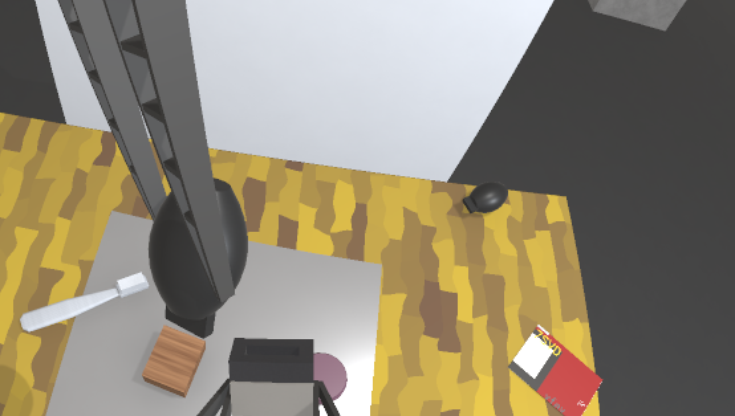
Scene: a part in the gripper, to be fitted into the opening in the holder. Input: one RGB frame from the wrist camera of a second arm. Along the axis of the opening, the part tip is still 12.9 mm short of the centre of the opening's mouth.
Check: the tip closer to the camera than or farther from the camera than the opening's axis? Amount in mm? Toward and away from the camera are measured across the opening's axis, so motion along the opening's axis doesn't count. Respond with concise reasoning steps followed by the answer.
Tip at (188, 326), opening at (272, 350)
Gap along the axis ≈ 12.9 mm
Pushed straight in, it lands at (191, 360)
Its miss has a component of 7.1 px closer to the camera
Scale that way ≈ 1.57 px/mm
Offset = 7.1 / 1.57 = 4.5 mm
Answer: closer, 4.5 mm
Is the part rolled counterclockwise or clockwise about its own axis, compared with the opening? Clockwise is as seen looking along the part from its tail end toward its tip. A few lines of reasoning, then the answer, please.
Across its tip, its midline runs from (170, 316) to (207, 336)
Matched to the opening, that would run from (164, 321) to (212, 331)
So it's rolled about 28° clockwise
Answer: clockwise
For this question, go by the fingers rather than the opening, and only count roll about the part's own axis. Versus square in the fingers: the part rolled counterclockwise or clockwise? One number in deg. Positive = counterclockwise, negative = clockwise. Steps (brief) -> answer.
Across its tip, its midline runs from (170, 316) to (207, 336)
Square in the fingers, that would run from (177, 314) to (199, 339)
So it's rolled about 24° counterclockwise
Answer: 24
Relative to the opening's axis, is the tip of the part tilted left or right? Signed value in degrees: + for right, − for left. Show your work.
Tip at (188, 326)
20 mm back along its center line: (195, 271)
If it were straight, that would be at (183, 269)
The difference has a component of 11.2 px right
At about 3.3 px/mm, that's 11.2 / 3.3 = 3.4 mm
Its tail end leans asin(3.4 / 20) = 10° that way, so its tip points left
Answer: -10
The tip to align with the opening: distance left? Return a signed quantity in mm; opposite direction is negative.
-26.6
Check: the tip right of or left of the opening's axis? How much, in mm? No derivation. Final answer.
left, 26.6 mm
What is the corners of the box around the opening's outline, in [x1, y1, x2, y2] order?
[244, 345, 299, 355]
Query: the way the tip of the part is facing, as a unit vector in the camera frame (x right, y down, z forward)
[-0.17, 0.98, 0.13]
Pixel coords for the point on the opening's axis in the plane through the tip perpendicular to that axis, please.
(271, 317)
